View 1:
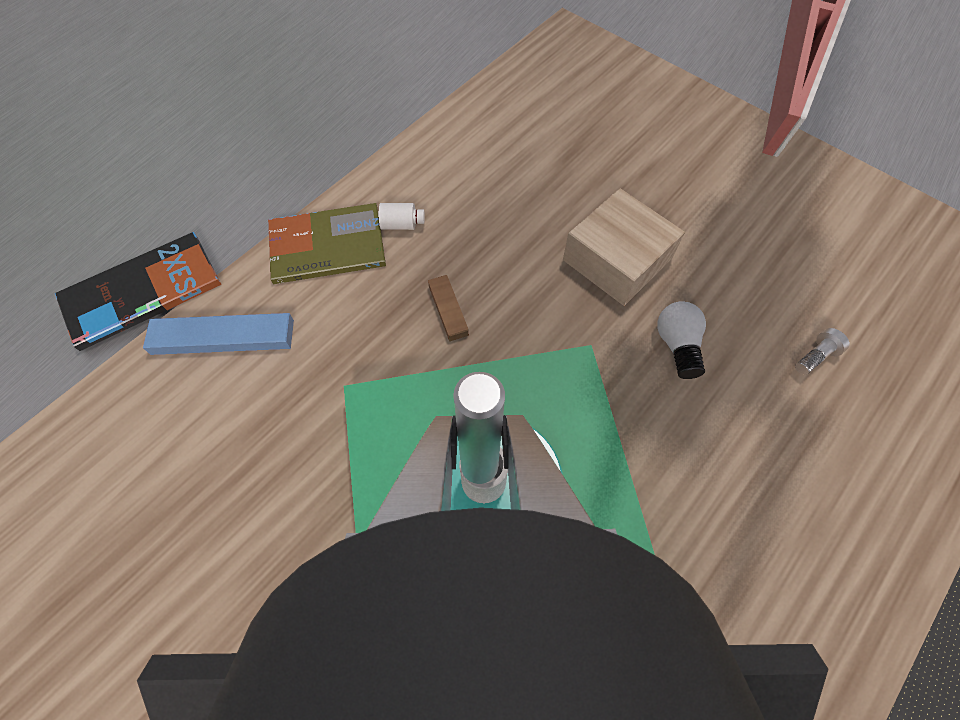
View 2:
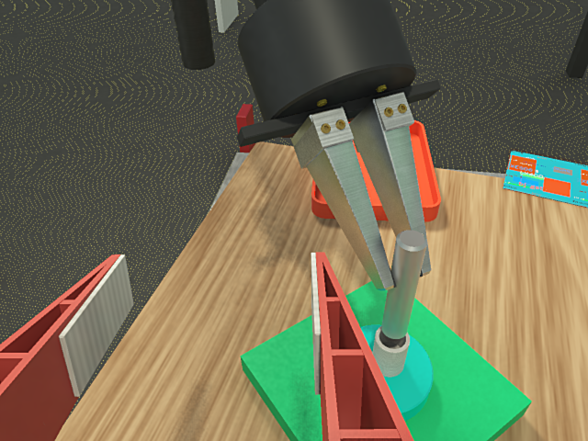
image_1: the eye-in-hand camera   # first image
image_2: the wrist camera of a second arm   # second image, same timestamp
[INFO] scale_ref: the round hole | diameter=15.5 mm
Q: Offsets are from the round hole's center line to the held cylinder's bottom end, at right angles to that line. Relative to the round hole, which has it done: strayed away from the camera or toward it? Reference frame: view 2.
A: away

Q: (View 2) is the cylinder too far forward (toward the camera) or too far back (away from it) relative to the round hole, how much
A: too far back, 2.7 mm

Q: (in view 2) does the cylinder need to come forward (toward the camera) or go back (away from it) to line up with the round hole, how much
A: forward, 2.7 mm
